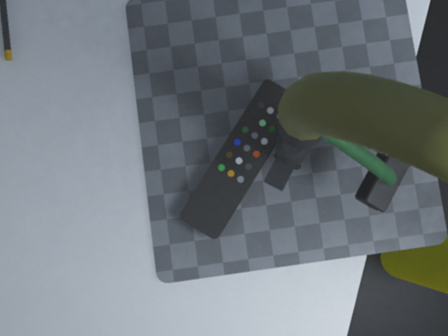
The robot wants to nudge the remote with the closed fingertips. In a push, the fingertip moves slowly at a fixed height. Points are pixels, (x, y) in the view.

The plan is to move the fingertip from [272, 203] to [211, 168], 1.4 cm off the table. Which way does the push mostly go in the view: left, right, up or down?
left

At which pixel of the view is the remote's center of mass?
[241, 158]

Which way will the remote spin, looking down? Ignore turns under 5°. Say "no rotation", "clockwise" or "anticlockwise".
clockwise
